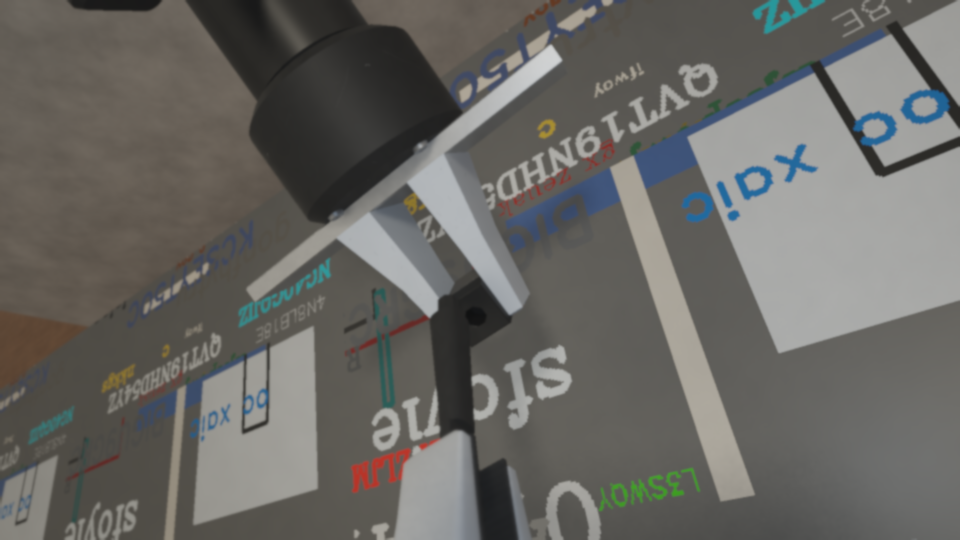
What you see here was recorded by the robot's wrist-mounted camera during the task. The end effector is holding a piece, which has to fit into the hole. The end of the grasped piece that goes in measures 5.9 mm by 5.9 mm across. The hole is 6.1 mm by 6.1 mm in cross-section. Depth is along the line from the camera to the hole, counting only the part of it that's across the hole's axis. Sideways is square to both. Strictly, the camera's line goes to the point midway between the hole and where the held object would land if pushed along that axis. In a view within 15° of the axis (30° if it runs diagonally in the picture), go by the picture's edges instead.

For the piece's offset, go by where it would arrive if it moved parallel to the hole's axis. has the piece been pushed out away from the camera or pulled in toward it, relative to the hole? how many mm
pulled in toward the camera, 2.7 mm
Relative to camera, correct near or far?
Far
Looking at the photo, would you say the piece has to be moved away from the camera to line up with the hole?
Yes
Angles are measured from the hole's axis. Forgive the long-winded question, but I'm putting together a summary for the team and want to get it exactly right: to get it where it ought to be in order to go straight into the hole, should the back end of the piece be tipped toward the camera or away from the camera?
Toward
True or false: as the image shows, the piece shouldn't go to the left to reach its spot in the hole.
True
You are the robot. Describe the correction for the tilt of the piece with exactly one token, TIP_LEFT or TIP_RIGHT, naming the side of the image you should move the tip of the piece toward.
TIP_RIGHT
